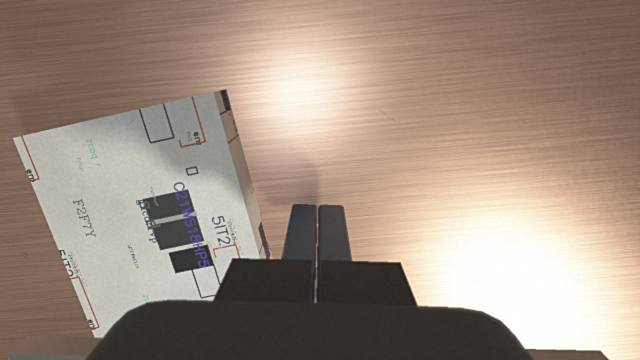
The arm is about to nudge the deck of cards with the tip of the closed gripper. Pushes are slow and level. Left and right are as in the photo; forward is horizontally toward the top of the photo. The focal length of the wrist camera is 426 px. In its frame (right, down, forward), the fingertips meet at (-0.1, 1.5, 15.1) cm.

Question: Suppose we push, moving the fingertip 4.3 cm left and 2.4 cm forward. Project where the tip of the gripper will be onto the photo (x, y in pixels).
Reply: (192, 157)

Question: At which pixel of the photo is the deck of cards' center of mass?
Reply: (167, 238)

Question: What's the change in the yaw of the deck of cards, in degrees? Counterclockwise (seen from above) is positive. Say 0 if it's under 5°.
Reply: 26

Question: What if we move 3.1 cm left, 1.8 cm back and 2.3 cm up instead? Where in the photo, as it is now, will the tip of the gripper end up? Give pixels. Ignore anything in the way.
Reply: (217, 302)

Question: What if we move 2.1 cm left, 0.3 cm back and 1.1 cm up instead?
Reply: (255, 242)

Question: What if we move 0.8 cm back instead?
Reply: (317, 244)
